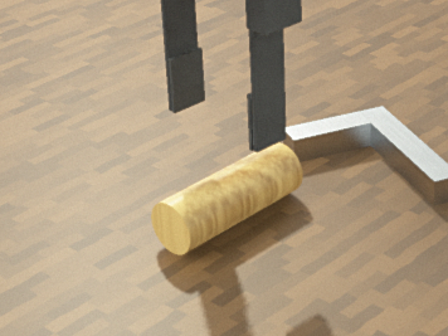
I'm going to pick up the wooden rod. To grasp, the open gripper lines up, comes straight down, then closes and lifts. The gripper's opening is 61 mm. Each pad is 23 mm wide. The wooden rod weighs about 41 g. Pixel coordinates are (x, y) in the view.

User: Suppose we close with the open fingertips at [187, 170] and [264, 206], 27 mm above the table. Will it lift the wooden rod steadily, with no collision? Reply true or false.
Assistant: false
